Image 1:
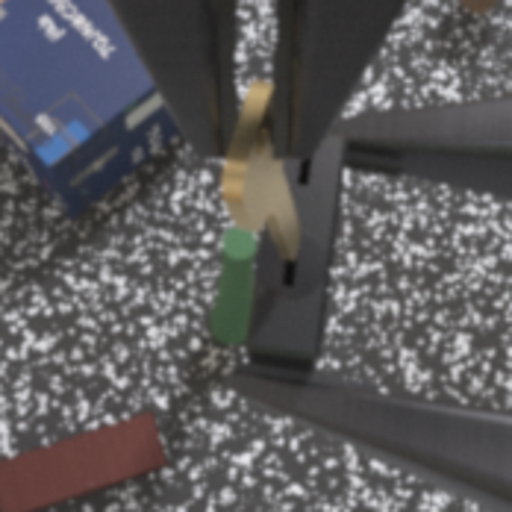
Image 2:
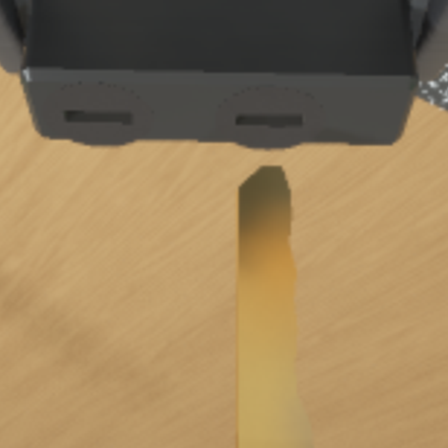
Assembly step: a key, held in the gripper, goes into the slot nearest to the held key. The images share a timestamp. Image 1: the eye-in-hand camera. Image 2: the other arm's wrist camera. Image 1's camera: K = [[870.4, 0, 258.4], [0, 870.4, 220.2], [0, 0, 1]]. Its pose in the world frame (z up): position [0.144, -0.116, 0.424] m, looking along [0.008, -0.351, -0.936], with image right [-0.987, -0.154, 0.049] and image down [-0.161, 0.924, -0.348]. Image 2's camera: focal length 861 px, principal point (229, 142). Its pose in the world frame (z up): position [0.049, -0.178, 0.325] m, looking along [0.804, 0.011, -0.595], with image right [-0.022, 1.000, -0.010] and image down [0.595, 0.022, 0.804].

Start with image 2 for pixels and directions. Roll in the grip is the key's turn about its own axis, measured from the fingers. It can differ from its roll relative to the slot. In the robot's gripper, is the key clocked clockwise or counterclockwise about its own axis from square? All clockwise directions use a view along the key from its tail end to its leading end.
Clockwise
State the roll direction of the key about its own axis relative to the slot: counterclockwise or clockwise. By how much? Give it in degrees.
Clockwise, 7 degrees
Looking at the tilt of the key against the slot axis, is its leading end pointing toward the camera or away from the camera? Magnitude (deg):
Toward, 9 degrees
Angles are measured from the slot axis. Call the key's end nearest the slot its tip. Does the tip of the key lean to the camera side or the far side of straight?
It leans to the camera side, by 9°.
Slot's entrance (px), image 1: (290, 265)
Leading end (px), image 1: (291, 253)
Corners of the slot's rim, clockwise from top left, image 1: (287, 244), (299, 246), (293, 287), (281, 285)
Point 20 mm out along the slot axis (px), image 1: (293, 231)
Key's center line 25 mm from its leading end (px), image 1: (274, 204)
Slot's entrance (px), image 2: (270, 120)
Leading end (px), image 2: (270, 169)
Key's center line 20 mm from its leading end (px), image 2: (273, 327)
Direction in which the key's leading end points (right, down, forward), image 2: [0.00, -0.91, 0.42]
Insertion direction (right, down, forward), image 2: [0.01, -0.83, 0.55]
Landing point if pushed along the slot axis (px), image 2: (269, 120)
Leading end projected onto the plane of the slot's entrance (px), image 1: (290, 265)
